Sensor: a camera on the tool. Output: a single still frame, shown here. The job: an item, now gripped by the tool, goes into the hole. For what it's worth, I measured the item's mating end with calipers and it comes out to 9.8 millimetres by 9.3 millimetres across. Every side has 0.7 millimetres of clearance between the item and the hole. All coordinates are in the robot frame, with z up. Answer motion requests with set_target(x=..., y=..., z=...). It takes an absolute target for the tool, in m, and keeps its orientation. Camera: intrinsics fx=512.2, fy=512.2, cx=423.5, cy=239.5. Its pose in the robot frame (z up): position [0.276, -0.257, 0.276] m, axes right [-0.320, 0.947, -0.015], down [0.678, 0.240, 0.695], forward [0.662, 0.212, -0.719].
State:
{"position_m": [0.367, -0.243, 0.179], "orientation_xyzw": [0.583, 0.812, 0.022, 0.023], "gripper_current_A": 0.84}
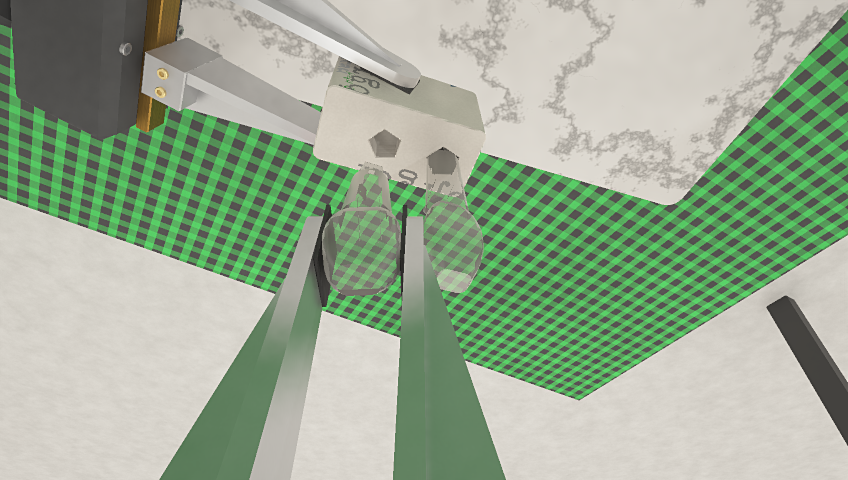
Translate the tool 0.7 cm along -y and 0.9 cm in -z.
set_target(x=0.367, y=-0.250, z=0.170)
